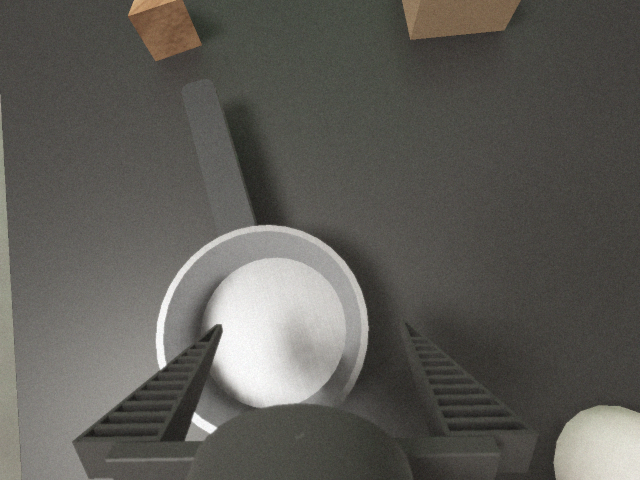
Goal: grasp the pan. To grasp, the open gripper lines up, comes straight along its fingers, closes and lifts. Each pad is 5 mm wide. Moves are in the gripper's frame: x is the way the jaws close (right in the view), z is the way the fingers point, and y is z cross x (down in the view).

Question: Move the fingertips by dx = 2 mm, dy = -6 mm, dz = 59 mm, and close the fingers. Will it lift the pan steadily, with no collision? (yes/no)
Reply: no

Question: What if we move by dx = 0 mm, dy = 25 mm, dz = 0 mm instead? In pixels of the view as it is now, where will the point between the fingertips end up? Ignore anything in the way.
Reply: [313, 365]

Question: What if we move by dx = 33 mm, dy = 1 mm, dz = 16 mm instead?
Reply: [374, 306]
